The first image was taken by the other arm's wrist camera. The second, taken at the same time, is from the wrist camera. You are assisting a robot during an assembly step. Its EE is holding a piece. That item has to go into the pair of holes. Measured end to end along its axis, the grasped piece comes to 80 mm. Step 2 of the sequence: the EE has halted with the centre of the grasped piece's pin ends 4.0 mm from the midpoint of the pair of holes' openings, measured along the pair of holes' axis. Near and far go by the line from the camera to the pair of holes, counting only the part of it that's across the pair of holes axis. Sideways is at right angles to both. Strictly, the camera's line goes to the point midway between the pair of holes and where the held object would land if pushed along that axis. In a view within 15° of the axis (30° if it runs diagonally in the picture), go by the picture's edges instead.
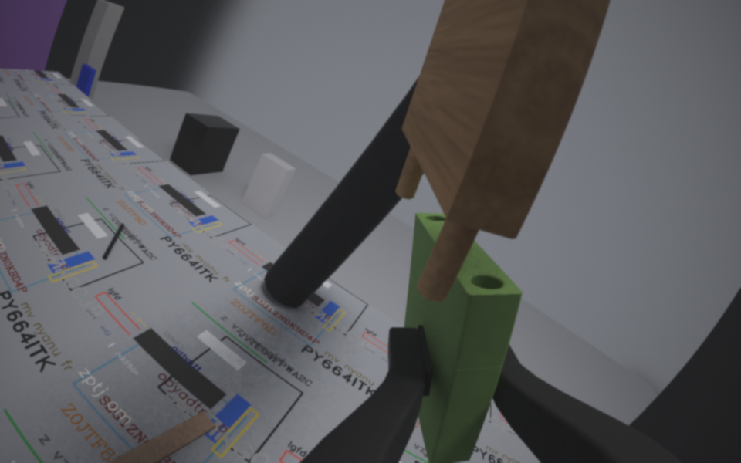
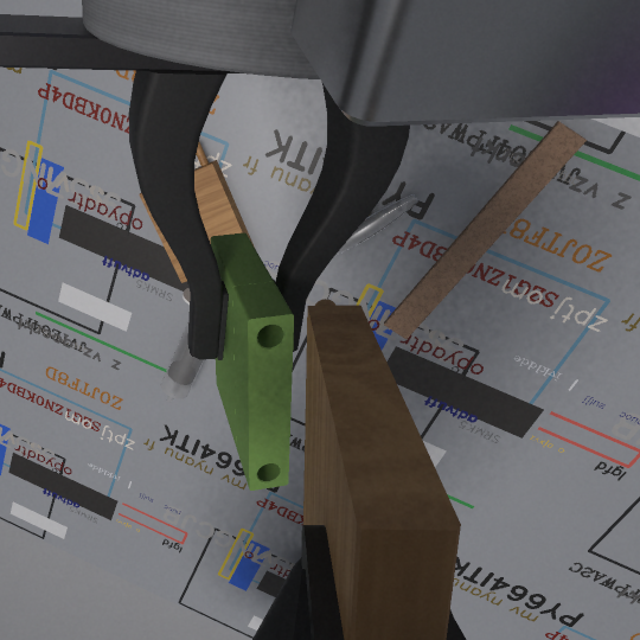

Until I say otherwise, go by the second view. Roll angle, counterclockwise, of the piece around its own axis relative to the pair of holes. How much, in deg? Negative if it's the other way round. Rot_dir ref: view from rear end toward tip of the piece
-1
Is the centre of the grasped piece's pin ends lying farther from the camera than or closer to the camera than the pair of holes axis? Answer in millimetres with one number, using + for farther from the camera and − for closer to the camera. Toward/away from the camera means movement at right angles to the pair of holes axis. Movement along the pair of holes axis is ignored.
-1.6
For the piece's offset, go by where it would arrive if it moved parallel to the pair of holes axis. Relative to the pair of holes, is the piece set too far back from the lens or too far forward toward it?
Too far forward toward the lens, 1.6 mm.
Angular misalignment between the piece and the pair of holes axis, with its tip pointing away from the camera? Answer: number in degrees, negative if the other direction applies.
14
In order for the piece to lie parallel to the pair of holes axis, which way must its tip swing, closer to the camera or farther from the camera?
Closer
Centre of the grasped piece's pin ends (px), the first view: (414, 233)
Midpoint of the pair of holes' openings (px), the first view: (456, 242)
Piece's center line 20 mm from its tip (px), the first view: (449, 143)
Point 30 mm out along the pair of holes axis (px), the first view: (469, 111)
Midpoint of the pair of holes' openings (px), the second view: (269, 409)
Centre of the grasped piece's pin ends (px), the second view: (322, 392)
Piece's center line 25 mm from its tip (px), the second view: (335, 452)
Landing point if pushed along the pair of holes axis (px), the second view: (317, 382)
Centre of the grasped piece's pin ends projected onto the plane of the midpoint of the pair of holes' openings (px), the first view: (412, 251)
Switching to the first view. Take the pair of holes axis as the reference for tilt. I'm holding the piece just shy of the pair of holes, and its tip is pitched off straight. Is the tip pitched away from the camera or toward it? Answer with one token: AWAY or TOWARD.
AWAY
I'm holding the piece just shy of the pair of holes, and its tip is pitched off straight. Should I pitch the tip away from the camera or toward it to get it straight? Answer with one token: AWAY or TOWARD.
TOWARD
